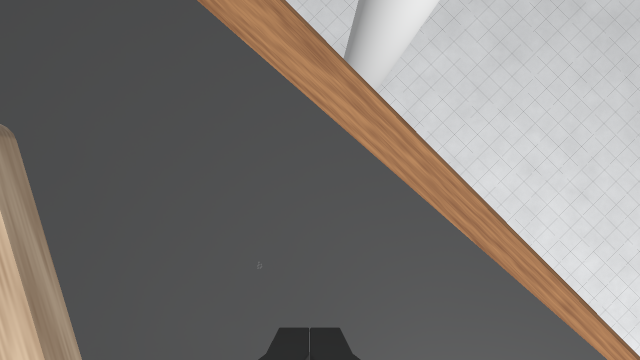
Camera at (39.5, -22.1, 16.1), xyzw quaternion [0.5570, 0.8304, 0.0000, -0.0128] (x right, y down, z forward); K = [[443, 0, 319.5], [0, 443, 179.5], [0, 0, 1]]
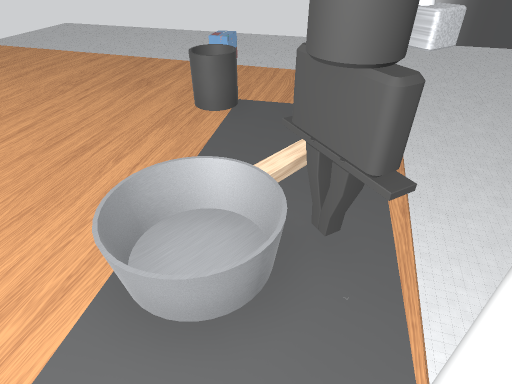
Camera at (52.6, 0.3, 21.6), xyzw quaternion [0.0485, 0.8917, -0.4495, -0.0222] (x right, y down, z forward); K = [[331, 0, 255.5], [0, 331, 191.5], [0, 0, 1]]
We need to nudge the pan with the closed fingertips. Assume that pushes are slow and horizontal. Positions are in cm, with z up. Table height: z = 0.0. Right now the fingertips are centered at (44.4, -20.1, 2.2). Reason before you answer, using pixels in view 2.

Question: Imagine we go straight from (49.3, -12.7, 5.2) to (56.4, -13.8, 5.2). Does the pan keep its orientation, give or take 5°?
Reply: Center of mass: (204, 234)
Path: (287, 276) to (171, 272)
Looking along the push, its line passes 6.7 cm left of the center of mass.
Pushing on the left turns it clockwise.
Answer: No
